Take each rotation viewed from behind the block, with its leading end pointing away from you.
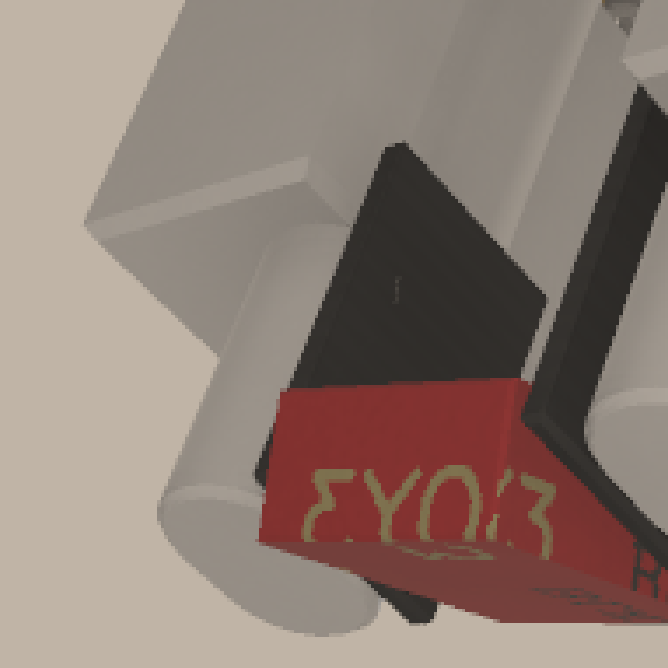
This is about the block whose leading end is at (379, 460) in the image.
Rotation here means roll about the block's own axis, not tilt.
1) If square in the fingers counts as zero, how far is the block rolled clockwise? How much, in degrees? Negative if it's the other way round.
-7
